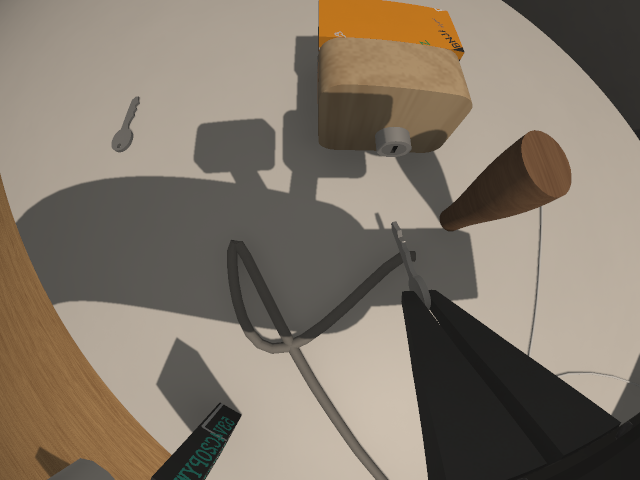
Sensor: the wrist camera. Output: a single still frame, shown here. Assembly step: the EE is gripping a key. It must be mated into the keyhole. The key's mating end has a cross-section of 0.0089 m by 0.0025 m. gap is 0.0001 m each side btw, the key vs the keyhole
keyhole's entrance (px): (393, 149)
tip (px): (393, 222)
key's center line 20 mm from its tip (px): (406, 256)
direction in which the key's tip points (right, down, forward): [-0.29, -0.92, 0.26]
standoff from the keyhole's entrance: 0.043 m
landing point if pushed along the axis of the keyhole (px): (387, 150)
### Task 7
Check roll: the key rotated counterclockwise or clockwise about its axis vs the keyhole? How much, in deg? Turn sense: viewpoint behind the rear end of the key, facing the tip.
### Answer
Hard to tell from this view: somewhere between 14° clockwise and 15° counterclockwise. A closer look or another angle would help.
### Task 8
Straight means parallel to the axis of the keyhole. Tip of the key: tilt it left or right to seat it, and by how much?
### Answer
Right by 17°
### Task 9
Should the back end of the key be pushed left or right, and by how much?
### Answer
Left, 17°
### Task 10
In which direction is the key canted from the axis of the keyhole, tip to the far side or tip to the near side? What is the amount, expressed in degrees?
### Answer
far side, 2°
